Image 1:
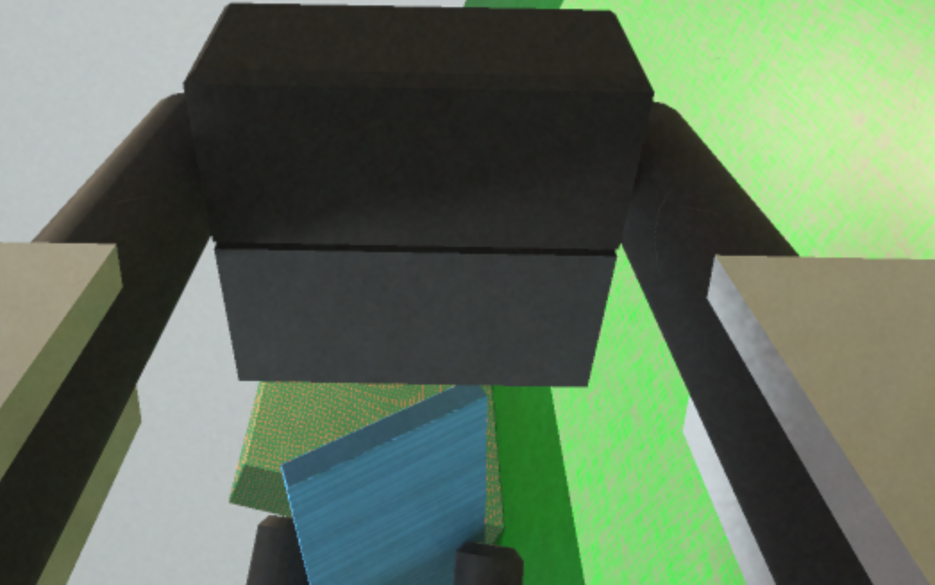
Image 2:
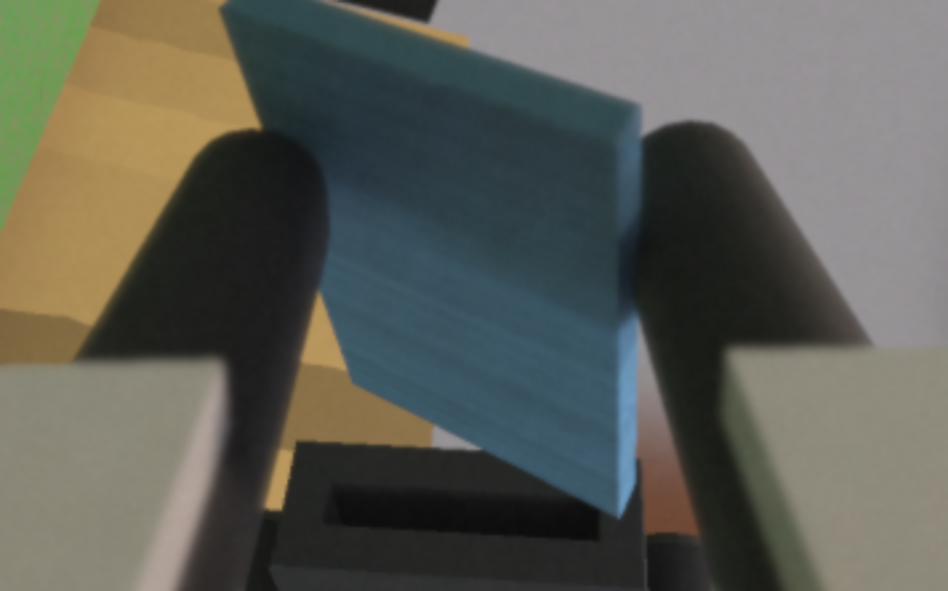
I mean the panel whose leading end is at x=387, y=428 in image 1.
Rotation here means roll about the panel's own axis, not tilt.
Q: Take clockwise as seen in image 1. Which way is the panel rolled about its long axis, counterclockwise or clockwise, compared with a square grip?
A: Counterclockwise

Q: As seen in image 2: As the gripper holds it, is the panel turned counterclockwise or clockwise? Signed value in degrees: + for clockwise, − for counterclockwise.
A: 30.1

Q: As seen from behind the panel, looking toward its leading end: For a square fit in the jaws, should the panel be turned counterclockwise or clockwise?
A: Counterclockwise
